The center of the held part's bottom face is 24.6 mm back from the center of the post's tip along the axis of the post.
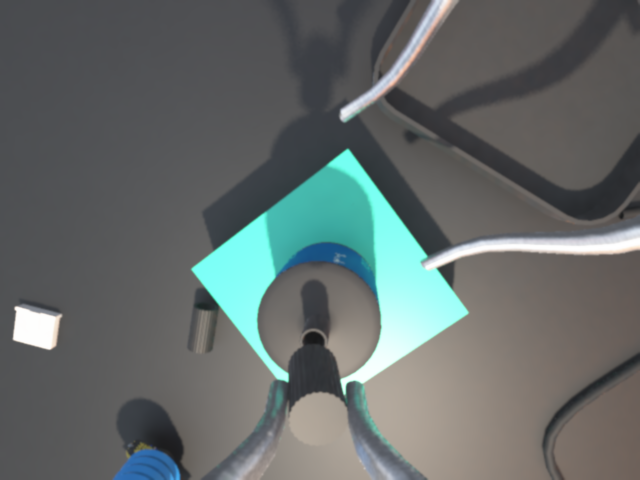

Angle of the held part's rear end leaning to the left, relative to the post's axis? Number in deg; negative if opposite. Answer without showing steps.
-10
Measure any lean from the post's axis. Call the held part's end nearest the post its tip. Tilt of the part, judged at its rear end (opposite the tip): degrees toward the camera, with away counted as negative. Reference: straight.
-2°
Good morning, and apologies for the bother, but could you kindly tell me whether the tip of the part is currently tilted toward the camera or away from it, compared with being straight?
Toward
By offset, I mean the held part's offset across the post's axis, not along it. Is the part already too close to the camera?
Yes
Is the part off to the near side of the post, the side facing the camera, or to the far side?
near
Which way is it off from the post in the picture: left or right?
Right
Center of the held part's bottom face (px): (312, 366)
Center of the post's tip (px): (313, 342)
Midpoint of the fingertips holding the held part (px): (317, 388)
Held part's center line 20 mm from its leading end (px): (316, 399)
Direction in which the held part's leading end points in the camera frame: [-0.08, -0.22, 0.97]
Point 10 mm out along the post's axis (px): (311, 351)
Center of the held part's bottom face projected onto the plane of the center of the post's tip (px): (318, 340)
